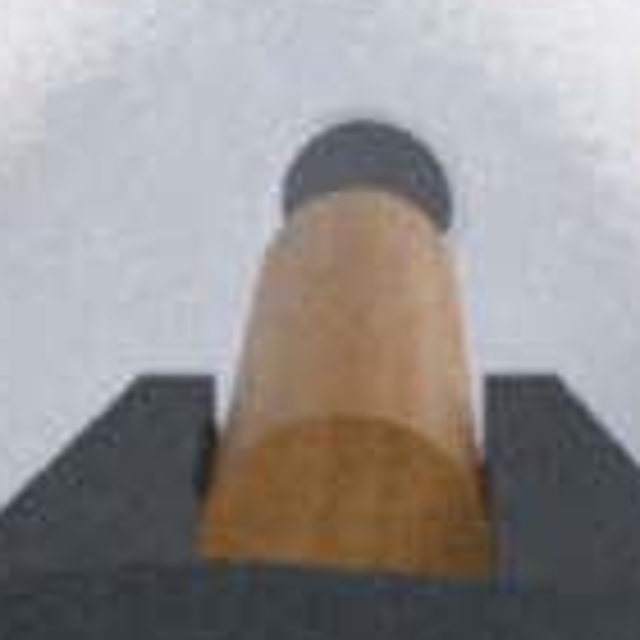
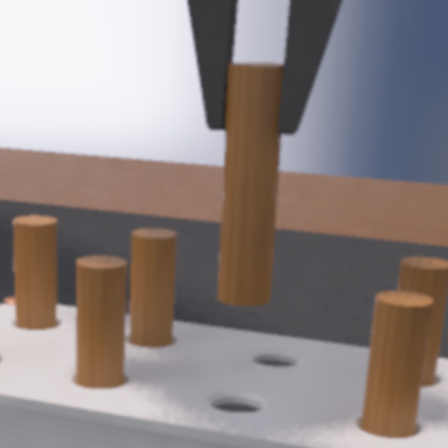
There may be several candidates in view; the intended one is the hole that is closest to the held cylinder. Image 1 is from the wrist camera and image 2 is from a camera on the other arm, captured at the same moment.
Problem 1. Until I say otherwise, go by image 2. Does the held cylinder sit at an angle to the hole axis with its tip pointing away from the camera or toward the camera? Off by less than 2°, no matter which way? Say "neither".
neither
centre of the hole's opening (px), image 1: [365, 210]
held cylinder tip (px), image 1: [357, 288]
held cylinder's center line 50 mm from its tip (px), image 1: [347, 500]
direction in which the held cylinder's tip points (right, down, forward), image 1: [-0.01, -0.30, 0.95]
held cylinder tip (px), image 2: [244, 298]
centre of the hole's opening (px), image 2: [237, 401]
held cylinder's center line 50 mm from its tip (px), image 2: [255, 102]
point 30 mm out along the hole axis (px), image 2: [244, 296]
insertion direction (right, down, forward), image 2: [-0.02, 0.92, 0.39]
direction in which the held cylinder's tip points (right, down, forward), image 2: [-0.01, 0.92, 0.39]
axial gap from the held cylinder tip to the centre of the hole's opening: 2.92 cm
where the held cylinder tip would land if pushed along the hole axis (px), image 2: [237, 401]
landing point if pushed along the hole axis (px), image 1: [365, 210]
